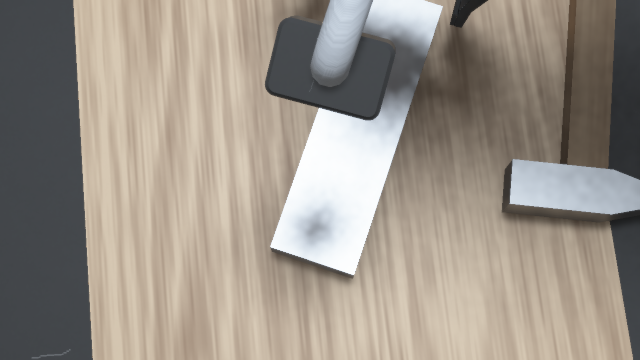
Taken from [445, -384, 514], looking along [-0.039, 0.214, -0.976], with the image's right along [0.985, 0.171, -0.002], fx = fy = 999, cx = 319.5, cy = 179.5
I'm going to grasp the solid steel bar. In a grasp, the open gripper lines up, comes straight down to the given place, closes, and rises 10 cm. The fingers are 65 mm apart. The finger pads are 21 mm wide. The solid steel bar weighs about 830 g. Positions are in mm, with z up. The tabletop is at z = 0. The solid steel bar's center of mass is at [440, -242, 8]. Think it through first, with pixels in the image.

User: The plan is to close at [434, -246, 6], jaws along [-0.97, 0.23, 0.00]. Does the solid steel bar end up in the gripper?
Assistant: Open fingertips: [290, 109] and [404, 156]
Their height above the table: 6 mm
Way in: clear.
The fingers overlap it by 10 mm from their tips.
Width at the pads: 44 mm
Once gripped, the pads press on it head-on.
Weight: about 830 g
Center of mass: [358, 127], 5 mm horizontally from the middle of where it's gripped
The pads can hold that.
Answer: Yes
